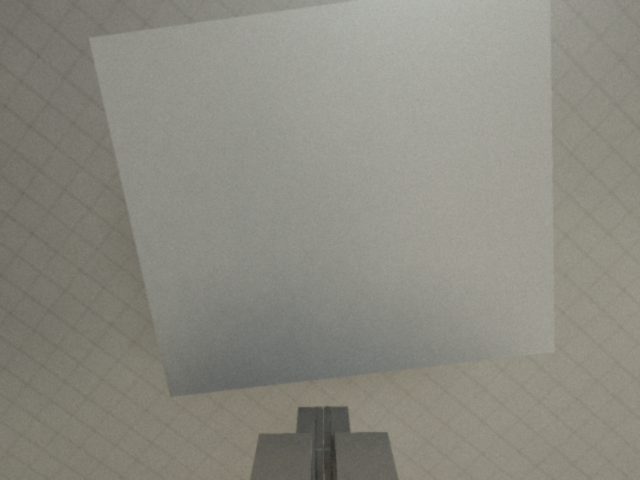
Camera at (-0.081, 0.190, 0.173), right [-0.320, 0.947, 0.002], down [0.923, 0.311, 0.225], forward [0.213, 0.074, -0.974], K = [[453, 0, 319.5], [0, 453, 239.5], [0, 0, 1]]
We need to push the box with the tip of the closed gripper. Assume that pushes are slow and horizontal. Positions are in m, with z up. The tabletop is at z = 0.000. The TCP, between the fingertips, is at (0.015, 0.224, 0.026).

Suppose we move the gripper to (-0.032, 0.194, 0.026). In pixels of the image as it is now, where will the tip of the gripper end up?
(283, 279)

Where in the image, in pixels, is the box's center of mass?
(335, 192)

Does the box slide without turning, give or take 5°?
No.

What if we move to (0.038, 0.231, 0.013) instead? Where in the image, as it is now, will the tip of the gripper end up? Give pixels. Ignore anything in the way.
(321, 453)

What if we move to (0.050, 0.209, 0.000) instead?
(262, 441)

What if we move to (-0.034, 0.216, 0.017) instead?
(344, 283)

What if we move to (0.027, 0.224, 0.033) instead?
(312, 459)
